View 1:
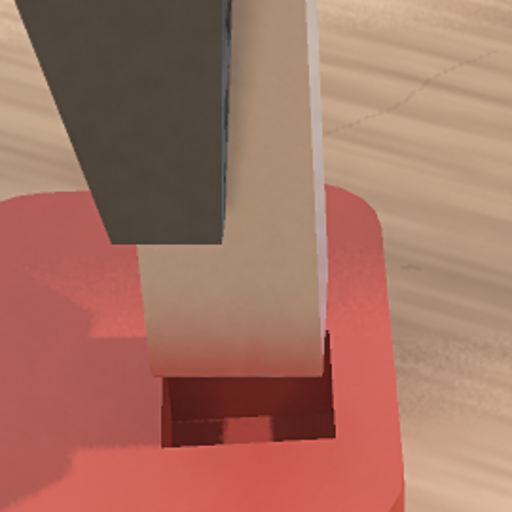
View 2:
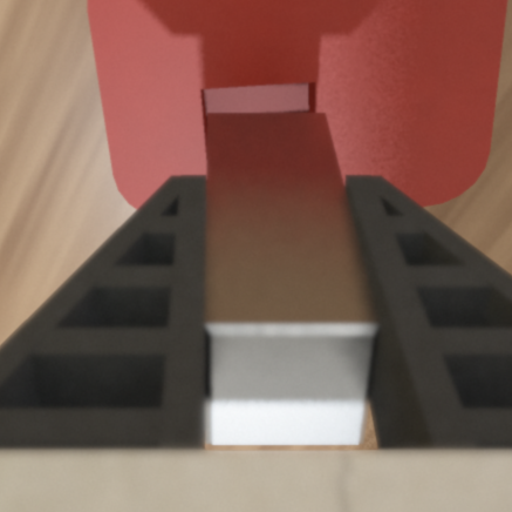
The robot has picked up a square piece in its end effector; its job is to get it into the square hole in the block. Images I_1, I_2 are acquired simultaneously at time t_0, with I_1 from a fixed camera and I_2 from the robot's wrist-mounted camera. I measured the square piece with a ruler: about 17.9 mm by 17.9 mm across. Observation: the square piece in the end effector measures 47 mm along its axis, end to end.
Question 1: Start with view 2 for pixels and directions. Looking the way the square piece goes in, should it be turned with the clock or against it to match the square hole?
Against it
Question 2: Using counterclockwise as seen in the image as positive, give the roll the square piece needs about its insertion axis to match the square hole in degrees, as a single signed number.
4
